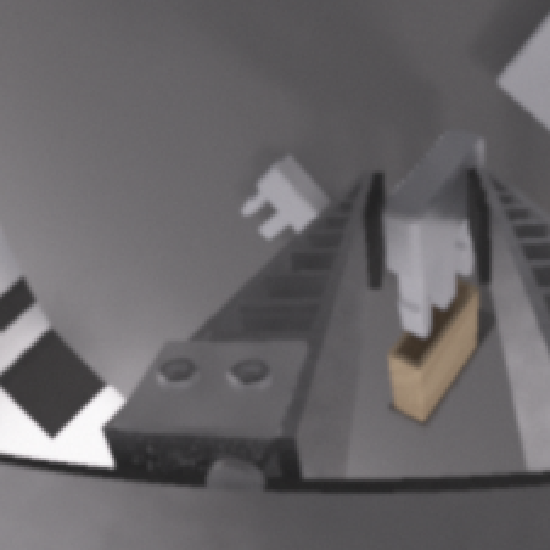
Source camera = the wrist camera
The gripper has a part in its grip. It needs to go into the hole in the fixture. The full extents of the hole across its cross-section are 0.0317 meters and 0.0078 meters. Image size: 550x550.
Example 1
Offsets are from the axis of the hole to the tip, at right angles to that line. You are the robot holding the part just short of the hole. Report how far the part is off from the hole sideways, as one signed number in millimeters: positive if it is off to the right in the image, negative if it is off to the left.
+1 mm
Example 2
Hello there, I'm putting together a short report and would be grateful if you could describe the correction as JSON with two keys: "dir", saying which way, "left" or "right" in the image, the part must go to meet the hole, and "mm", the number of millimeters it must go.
{"dir": "left", "mm": 1}
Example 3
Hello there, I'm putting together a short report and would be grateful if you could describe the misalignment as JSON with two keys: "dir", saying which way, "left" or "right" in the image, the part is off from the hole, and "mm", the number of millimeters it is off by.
{"dir": "right", "mm": 1}
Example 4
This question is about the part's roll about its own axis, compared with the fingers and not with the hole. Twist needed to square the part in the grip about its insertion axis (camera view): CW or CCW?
CCW
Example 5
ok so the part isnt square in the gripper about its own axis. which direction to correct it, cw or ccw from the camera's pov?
ccw
